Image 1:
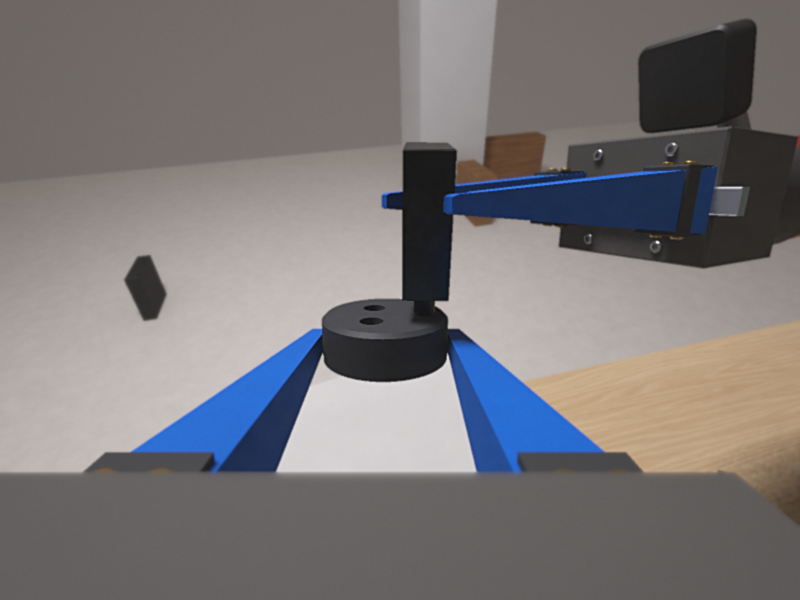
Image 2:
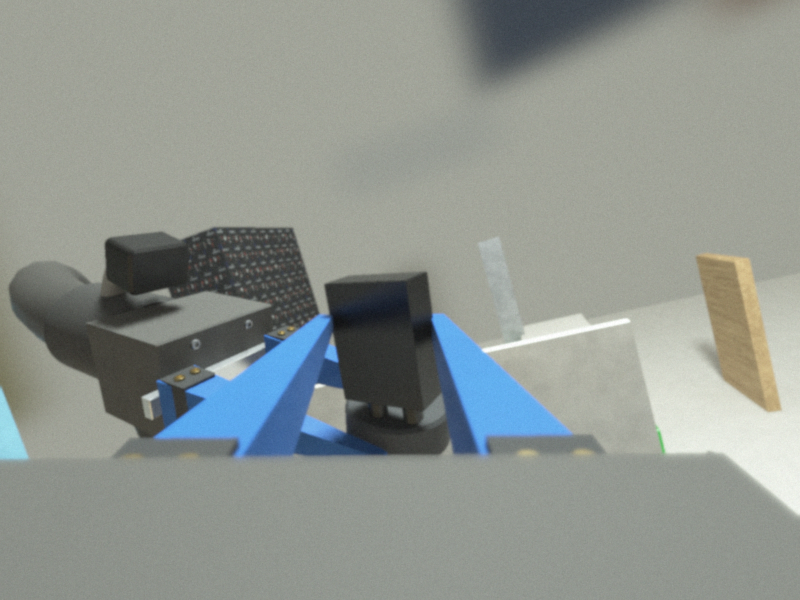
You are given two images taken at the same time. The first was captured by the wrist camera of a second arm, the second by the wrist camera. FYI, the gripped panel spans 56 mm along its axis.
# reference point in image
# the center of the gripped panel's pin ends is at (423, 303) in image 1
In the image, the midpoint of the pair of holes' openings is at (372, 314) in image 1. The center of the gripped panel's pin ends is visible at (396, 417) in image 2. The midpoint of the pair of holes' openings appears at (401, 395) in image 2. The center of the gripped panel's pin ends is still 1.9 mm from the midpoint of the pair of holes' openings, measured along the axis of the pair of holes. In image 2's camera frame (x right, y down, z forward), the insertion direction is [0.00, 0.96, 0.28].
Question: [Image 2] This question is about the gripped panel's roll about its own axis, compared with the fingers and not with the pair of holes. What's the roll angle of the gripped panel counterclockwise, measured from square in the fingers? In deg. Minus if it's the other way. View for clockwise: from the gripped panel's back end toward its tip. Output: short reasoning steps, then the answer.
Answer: Across its tip, its midline runs from (371, 412) to (422, 421)
Square in the fingers, that would run from (366, 421) to (425, 412)
So it's rolled about 31° clockwise
So: -31

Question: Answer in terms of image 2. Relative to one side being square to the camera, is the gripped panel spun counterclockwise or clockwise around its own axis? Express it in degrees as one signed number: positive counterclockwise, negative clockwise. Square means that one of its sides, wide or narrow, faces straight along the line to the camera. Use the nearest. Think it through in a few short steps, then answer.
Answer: Across its tip, its midline runs from (371, 412) to (422, 421)
Square to the camera, that would run from (366, 422) to (425, 411)
So it's rolled about 36° clockwise
So: -36

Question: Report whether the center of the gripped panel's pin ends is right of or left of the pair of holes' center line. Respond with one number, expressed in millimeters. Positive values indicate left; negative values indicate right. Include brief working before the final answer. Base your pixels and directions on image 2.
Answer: Tip at (396, 417), pair of holes at (401, 395)
Gap along the axis ≈ 1.9 mm
Pushed straight in, it lands at (396, 421)
Its miss has a component of 5.0 px left
Scale that way ≈ 2.41 px/mm
Offset = 5.0 / 2.41 = 2.1 mm
So: 2.1

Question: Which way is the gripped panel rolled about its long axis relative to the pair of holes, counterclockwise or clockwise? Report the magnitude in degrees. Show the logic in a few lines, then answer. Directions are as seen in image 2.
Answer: Across its tip, its midline runs from (371, 412) to (422, 421)
Matched to the pair of holes, that would run from (371, 413) to (423, 420)
So it's rolled about 2° clockwise
So: 2° clockwise

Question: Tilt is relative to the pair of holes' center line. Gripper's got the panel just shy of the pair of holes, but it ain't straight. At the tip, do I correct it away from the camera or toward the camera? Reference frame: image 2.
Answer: Away

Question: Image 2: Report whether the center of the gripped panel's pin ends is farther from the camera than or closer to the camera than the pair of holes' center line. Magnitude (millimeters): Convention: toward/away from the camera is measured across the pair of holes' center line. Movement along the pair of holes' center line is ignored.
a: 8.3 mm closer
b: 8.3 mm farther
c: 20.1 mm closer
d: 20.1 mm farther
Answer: c

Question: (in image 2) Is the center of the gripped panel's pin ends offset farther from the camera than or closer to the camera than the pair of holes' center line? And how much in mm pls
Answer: 20.1 mm closer

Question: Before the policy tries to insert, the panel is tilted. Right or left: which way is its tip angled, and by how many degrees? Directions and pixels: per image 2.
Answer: Right, 8 degrees

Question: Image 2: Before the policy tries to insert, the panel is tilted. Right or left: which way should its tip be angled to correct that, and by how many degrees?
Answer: Left, 8 degrees
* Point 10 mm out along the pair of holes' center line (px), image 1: (372, 287)
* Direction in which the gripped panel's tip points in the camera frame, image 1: [0.00, 0.91, 0.41]
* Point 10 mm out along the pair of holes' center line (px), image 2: (401, 374)
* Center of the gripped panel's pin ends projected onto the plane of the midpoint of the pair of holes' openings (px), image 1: (423, 308)
